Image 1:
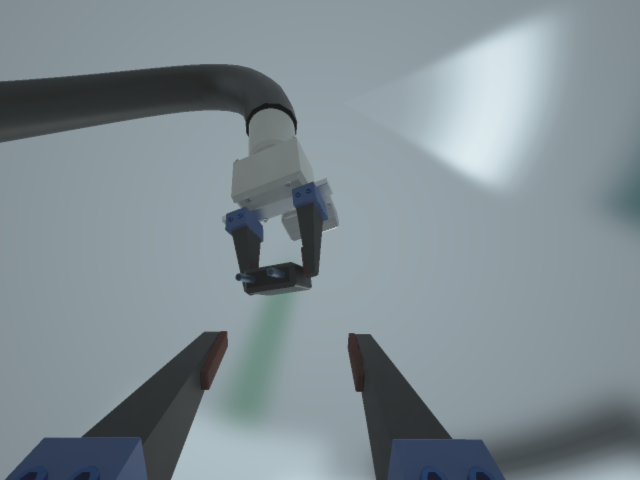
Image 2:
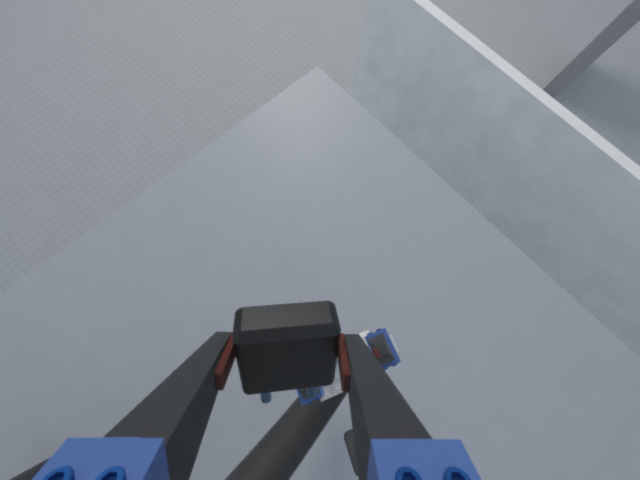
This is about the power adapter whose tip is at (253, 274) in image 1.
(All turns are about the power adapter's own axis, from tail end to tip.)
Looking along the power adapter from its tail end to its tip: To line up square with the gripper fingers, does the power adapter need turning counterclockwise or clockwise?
Clockwise
